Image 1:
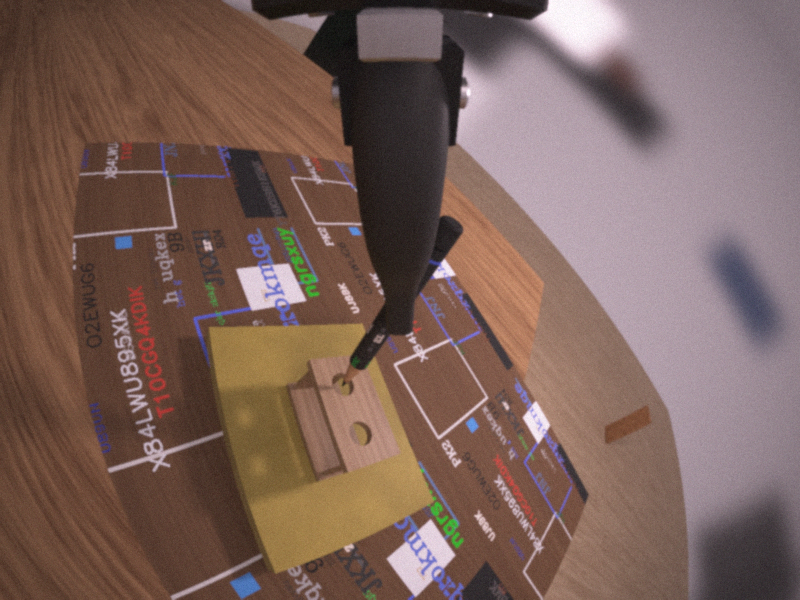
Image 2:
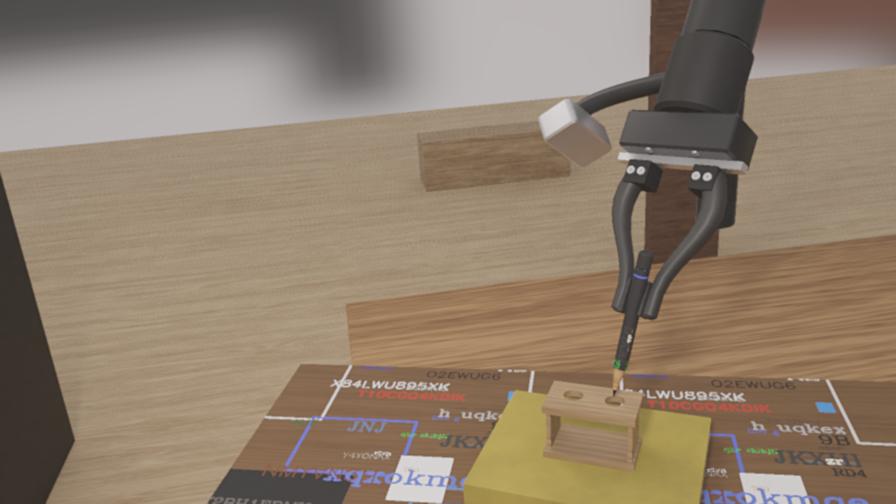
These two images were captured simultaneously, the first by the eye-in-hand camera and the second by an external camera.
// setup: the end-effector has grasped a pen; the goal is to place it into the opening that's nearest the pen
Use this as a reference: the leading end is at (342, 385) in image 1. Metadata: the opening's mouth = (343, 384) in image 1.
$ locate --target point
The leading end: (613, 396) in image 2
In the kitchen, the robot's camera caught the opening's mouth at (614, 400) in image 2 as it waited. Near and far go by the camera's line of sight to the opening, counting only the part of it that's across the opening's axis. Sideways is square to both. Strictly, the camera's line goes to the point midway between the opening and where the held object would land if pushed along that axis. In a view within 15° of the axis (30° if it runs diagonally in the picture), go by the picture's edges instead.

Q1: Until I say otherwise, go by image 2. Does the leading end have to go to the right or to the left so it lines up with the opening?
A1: right

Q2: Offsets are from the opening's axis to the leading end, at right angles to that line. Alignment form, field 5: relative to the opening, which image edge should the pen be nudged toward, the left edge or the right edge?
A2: Right edge

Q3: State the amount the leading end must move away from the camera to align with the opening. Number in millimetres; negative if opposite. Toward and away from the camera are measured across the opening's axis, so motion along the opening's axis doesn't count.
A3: -2

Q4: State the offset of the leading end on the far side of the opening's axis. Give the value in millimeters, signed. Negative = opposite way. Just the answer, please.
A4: 2

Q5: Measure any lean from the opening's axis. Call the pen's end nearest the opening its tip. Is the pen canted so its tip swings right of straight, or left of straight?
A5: Left

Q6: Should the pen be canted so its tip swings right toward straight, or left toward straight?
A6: Right

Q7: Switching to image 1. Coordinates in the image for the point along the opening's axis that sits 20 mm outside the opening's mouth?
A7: (361, 370)

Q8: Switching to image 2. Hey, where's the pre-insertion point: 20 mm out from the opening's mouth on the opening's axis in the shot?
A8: (615, 375)

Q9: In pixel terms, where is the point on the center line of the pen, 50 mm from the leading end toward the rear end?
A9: (628, 331)

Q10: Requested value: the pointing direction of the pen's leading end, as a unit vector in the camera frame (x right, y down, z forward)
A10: [-0.12, 0.92, 0.37]

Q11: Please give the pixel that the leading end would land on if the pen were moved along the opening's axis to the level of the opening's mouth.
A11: (613, 399)

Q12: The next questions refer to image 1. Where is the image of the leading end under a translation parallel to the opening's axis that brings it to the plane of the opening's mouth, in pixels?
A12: (340, 387)
